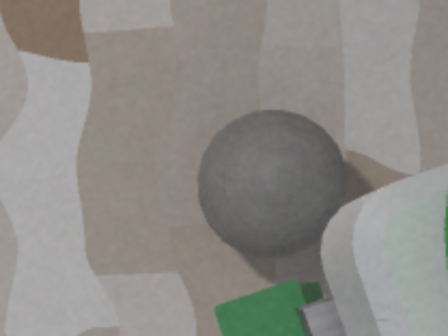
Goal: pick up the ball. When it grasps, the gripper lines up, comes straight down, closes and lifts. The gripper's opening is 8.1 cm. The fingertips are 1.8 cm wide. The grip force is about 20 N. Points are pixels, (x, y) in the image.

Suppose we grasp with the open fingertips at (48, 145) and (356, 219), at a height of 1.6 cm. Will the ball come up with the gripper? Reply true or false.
true
